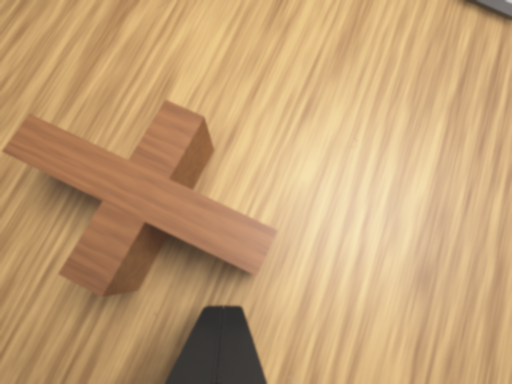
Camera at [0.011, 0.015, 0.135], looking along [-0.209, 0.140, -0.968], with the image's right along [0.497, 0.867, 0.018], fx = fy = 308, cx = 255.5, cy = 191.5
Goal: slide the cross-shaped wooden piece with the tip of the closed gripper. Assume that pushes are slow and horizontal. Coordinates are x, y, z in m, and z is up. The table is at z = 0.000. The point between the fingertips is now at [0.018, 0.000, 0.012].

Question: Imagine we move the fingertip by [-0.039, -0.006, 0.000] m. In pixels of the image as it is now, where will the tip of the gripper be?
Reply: [161, 226]

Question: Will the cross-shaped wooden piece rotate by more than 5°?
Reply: No.

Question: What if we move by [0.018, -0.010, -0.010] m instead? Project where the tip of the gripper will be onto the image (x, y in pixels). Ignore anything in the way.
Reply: [225, 361]
